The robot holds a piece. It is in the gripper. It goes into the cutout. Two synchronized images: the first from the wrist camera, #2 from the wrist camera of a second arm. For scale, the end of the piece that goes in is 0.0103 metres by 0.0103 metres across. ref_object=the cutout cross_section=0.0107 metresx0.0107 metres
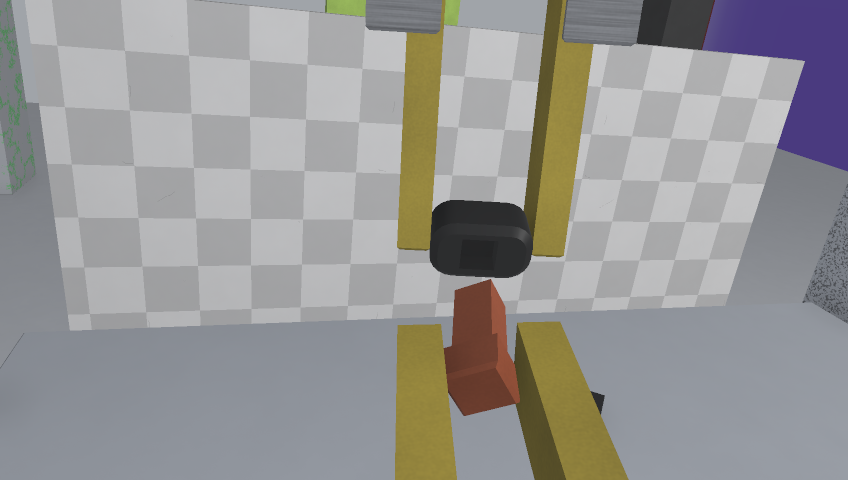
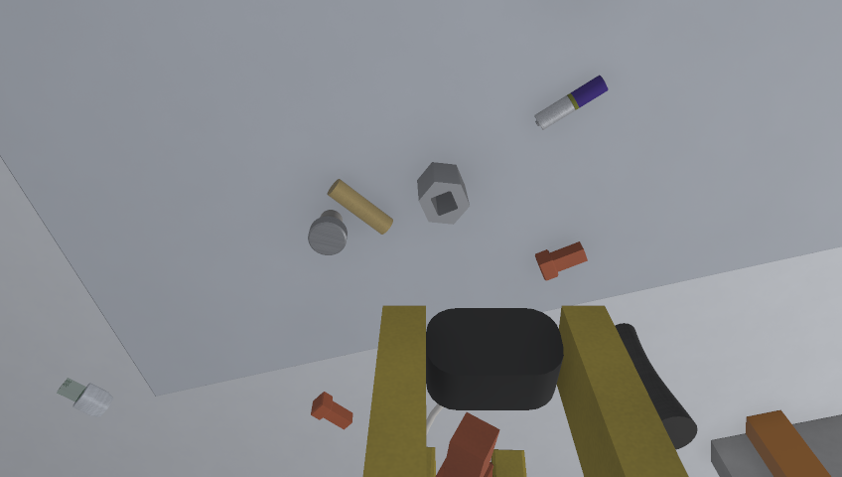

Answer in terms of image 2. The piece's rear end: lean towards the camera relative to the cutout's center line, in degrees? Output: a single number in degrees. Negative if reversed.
-1
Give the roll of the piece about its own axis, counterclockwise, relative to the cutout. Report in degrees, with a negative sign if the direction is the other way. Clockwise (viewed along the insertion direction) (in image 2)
29
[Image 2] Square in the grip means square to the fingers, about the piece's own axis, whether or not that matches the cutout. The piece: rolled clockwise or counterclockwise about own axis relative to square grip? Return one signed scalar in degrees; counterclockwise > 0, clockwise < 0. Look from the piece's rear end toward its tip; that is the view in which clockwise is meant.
26
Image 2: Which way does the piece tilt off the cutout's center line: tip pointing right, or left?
Right
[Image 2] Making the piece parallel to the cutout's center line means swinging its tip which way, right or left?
Left
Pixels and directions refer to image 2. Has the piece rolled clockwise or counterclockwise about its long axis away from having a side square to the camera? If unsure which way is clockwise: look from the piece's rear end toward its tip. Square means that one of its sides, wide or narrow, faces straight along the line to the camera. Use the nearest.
Counterclockwise
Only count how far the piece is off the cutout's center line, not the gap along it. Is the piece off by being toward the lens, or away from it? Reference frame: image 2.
Toward the lens, 1.8 mm.
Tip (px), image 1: (480, 298)
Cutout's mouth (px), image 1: (478, 255)
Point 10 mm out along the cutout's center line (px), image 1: (481, 275)
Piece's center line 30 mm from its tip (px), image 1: (480, 386)
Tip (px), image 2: (475, 435)
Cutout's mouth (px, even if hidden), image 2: (485, 381)
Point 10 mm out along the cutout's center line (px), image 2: (482, 404)
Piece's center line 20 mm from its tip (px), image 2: (466, 469)
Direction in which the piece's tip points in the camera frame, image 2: [0.07, -0.73, -0.68]
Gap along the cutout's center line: 22.2 mm
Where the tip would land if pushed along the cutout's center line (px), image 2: (480, 387)
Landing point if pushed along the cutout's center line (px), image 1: (474, 250)
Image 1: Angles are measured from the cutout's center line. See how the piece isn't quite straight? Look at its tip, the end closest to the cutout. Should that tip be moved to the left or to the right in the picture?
Left
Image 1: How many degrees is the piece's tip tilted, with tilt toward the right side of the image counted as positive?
4°
